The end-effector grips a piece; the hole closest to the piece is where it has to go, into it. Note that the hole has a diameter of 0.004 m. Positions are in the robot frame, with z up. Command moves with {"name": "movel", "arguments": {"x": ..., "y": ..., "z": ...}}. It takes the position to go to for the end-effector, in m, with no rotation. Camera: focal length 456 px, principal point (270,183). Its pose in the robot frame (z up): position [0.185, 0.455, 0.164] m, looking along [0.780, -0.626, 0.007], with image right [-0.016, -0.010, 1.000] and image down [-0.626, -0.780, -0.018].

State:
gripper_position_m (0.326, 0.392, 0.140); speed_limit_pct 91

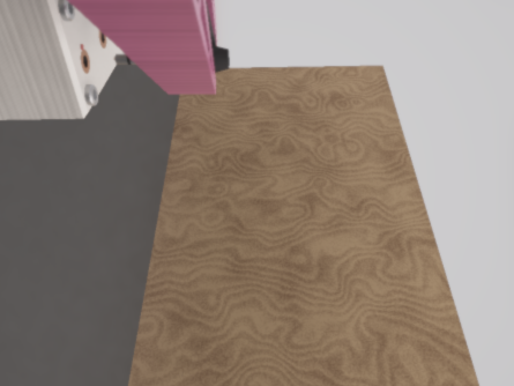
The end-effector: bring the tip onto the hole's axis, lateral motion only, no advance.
{"name": "movel", "arguments": {"x": 0.326, "y": 0.391, "z": 0.140}}
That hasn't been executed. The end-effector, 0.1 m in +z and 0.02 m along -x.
{"name": "movel", "arguments": {"x": 0.306, "y": 0.392, "z": 0.240}}
